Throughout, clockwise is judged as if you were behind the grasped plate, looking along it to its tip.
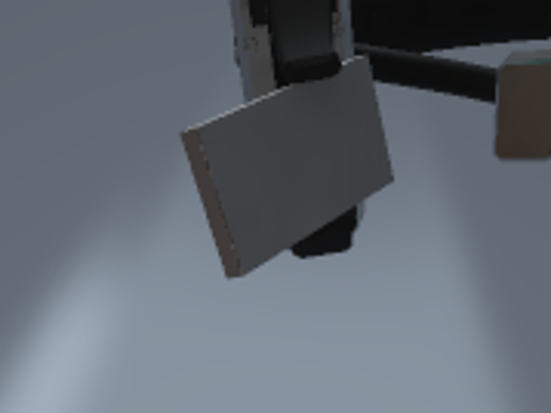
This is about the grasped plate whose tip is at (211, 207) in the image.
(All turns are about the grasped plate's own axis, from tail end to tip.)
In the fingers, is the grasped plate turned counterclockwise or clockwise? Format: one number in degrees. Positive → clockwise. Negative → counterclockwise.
+10
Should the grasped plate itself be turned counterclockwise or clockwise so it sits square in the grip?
Counterclockwise
